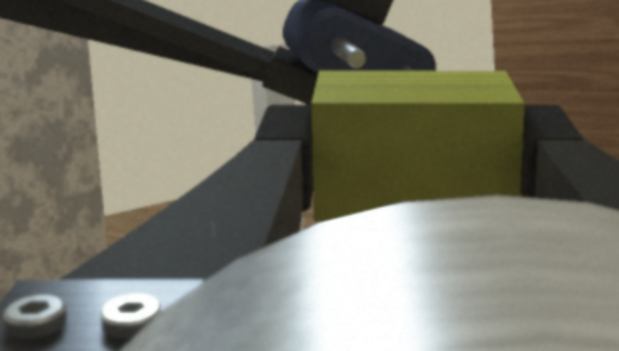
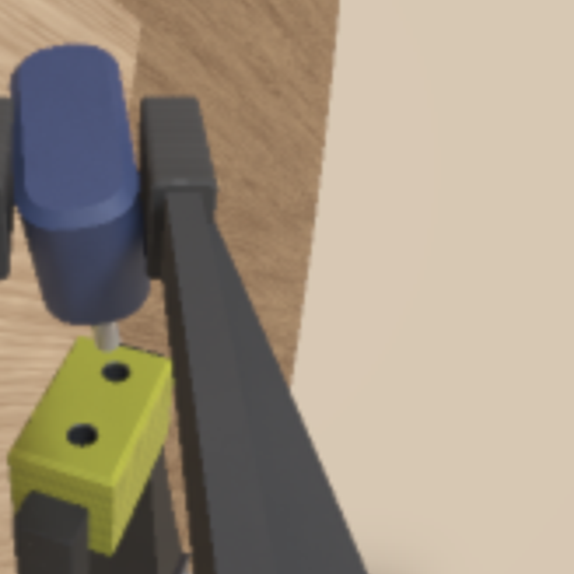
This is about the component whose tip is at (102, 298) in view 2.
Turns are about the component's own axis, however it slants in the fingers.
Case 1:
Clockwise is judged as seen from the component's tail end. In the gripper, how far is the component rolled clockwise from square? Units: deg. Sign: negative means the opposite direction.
-4
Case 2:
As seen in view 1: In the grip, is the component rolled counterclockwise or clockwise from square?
Clockwise
